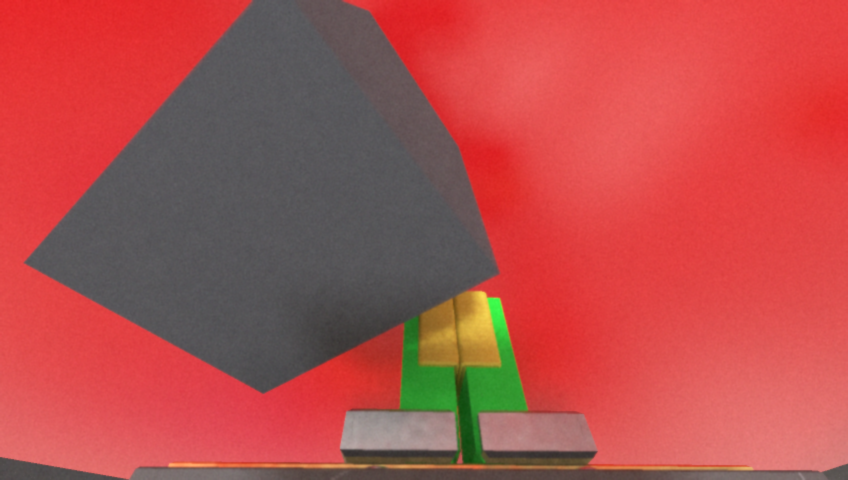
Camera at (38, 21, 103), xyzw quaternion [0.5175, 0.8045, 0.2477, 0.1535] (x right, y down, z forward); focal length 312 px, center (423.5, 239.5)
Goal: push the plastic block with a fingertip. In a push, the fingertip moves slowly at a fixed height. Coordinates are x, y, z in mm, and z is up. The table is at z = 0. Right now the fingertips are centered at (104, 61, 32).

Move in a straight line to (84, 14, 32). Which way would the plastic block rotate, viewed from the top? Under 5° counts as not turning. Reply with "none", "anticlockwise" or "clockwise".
clockwise
